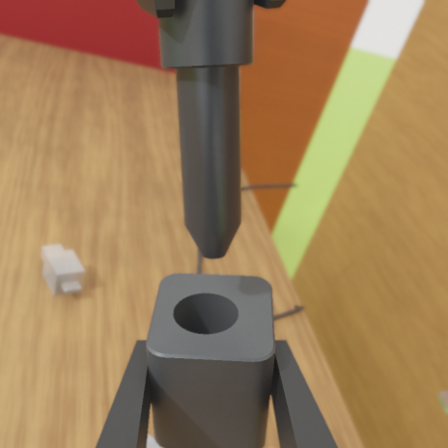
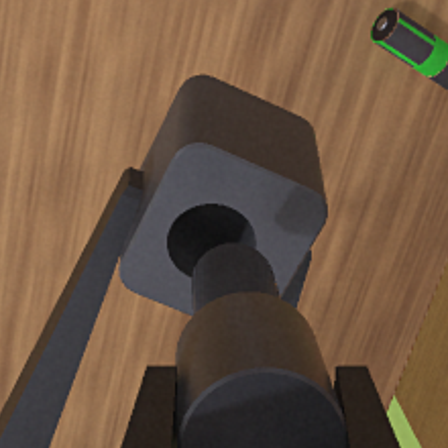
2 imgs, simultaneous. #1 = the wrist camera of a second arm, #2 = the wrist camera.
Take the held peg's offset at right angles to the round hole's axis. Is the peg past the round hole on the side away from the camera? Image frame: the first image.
Yes
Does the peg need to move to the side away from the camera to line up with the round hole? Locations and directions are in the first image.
No
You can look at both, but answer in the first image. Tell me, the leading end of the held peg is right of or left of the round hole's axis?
Right
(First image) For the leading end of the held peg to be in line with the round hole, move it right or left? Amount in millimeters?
Left, 2.0 mm
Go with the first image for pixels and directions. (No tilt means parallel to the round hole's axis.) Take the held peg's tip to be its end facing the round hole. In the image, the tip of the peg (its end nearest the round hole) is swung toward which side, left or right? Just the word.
right
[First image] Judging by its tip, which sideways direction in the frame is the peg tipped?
Right
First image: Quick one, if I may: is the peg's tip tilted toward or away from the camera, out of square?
Toward
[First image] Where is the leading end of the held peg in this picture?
[213, 255]
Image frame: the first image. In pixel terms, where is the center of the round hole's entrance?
[205, 312]
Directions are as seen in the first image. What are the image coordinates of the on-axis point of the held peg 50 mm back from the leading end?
[206, 43]
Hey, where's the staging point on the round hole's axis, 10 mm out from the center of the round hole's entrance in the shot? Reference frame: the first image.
[205, 282]
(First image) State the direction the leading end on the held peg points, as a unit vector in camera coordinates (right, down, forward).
[0.04, 0.92, 0.39]
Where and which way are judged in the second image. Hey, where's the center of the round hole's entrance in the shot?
[211, 243]
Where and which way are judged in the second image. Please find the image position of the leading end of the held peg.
[230, 268]
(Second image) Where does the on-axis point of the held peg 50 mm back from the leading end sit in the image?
[249, 371]
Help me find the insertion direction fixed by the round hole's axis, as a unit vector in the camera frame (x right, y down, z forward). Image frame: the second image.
[0.00, -0.48, 0.88]
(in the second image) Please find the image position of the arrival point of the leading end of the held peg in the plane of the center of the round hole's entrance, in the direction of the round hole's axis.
[229, 228]
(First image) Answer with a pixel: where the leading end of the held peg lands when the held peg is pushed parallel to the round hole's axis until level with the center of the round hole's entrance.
[213, 302]
